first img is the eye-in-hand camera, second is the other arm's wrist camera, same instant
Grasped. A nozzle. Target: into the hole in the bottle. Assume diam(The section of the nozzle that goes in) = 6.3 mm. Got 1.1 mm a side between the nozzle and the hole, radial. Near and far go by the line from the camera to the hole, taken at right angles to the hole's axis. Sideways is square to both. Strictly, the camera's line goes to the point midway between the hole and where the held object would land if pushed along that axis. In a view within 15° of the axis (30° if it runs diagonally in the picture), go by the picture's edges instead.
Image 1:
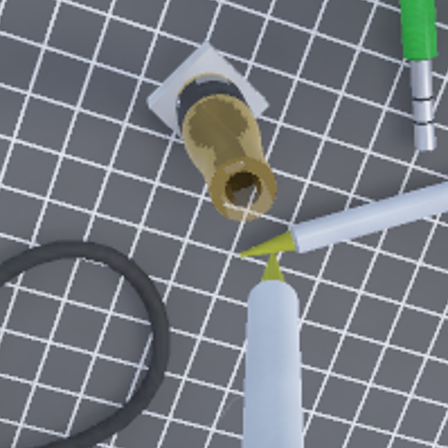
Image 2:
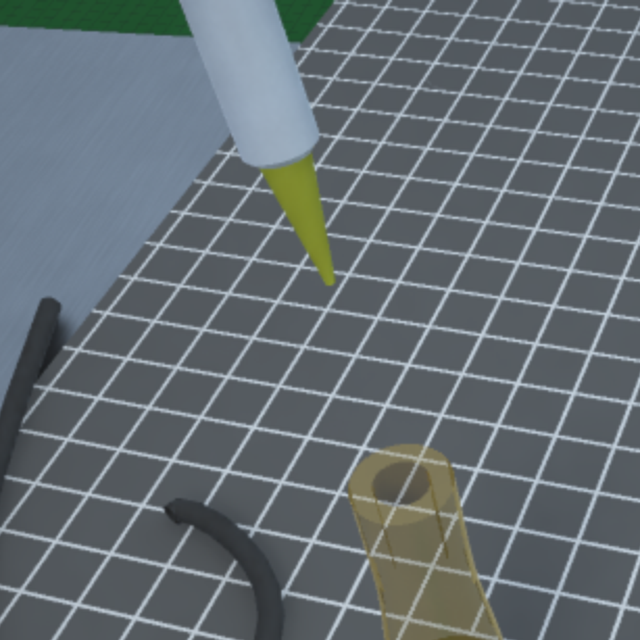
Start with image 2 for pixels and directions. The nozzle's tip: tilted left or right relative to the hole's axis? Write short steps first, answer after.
Tip at (330, 282)
30 mm back along its center line: (242, 42)
If it were straight, that would be at (268, 57)
The difference has a component of 21.7 px left
At about 9.77 px/mm, that's 21.7 / 9.77 = 2.2 mm
Its back end leans asin(2.2 / 30) = 4° that way, so its tip points right
Answer: Right

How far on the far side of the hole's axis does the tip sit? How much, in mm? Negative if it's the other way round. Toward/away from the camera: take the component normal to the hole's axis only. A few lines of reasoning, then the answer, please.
Image 2: tip at (330, 282), hole at (401, 483)
Image 1: tip at (272, 256), hole at (243, 189)
Let g be the gap along the axis, d the offset away from image 2's camera, and s the offset to the right in image 2
s ≈ -2.1 mm
In image 2 it looks 25.4 mm out along the axis: 0.67 g + 0.74 d + 0.01 s = 25.4
In image 1 it looks 0.4 mm across the axis (right is positive): -0.99 d + 0.13 s = 0.4
Solving: g = 38.7 mm, d = -0.7 mm
Answer: -0.7

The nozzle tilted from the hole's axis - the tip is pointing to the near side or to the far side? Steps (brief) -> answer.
If it were straight, the nozzle would be seen about 51° from end-on
It's seen about 61° from end-on
Its back end leans 61 - 51 = 10° to the far side, so its tip points to the near side
Answer: Near side

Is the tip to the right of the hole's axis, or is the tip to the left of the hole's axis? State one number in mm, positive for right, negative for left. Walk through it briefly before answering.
Tip at (330, 282), hole at (401, 483)
Gap along the axis ≈ 38.4 mm
Pushed straight in, it lands at (387, 490)
Its miss has a component of 14.8 px left
Scale that way ≈ 7.1 px/mm
Offset = 14.8 / 7.1 = 2.1 mm
Answer: -2.1
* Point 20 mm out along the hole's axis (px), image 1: (255, 217)
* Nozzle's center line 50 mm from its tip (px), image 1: (272, 401)
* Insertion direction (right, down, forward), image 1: [-0.15, -0.26, 0.96]
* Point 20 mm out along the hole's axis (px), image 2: (375, 383)
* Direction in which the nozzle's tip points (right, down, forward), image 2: [0.18, 0.73, 0.66]
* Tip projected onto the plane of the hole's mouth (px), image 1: (248, 197)

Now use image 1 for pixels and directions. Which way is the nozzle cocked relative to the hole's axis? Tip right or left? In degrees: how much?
Right, 10 degrees
